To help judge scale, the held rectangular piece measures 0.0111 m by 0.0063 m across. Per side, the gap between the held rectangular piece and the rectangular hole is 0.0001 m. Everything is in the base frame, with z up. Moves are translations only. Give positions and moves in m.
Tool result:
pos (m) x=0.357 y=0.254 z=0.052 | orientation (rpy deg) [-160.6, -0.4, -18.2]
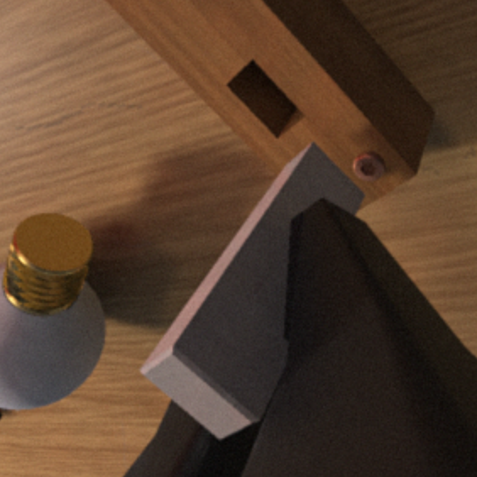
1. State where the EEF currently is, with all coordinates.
x=0.357 y=0.254 z=0.052
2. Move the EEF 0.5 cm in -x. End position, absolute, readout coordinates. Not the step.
x=0.352 y=0.254 z=0.052
